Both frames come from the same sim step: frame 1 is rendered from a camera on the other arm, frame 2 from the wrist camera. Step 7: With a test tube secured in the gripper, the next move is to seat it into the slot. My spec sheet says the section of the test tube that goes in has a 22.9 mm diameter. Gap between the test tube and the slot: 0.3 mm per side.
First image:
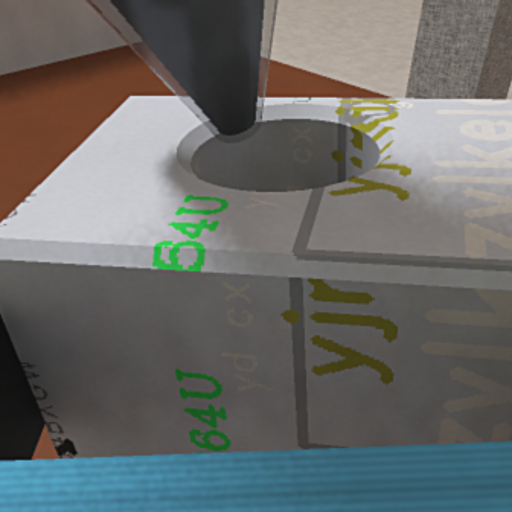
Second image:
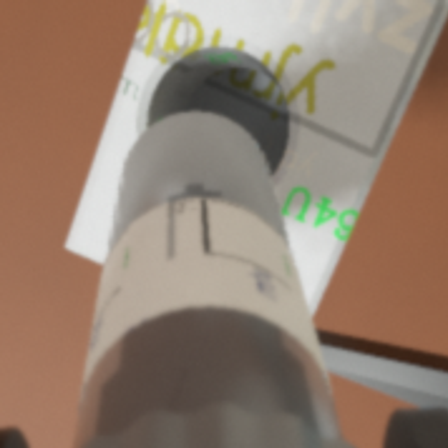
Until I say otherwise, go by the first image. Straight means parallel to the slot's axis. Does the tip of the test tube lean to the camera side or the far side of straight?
It leans to the far side, by 8°.
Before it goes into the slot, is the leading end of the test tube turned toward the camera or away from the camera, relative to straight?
away
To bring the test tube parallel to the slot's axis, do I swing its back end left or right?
right
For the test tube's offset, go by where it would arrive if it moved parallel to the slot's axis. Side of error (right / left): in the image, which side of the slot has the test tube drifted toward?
Left
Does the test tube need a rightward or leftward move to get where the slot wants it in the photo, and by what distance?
Rightward, 5.5 mm
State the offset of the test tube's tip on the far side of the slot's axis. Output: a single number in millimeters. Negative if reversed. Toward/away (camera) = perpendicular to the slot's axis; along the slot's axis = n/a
2.9
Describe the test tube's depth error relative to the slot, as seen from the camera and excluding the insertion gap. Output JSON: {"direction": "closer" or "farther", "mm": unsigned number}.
{"direction": "farther", "mm": 2.9}
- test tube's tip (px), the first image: (238, 129)
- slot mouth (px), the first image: (284, 142)
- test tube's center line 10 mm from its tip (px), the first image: (213, 49)
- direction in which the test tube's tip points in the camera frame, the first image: [0.24, 0.62, 0.75]
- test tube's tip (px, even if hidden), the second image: (194, 160)
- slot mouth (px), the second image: (217, 127)
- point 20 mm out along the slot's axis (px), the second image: (206, 126)
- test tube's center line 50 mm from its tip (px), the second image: (198, 261)
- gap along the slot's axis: 0.8 mm
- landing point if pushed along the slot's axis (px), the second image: (194, 160)
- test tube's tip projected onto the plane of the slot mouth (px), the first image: (239, 136)
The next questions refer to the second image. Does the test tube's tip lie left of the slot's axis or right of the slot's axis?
left
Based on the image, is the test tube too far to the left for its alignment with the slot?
Yes
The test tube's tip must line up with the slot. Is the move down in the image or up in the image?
up
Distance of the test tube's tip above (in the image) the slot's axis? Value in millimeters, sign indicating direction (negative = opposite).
-5.0
